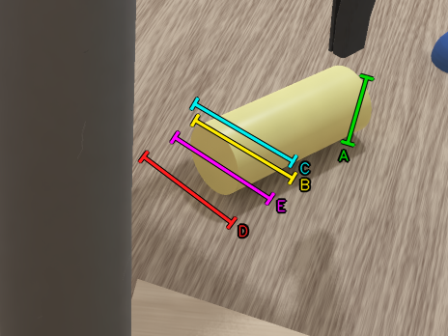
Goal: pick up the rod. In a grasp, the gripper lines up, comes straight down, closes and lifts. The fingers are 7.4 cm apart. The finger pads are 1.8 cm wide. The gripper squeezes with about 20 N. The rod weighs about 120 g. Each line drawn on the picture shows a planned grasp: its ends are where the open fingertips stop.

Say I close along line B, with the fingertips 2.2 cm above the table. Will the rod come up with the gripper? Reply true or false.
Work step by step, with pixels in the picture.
Open fingertips: (195, 120) and (292, 178)
Way in: clear.
The fingers overlap it by 1.9 cm from their tips.
Width at the pads: 4.0 cm
Once gripped, the pads press on it about 5° from head-on.
Weight: about 120 g
Center of mass: (283, 127), 3.3 cm horizontally from the middle of where it's gripped
The pads can hold that.
Answer: true
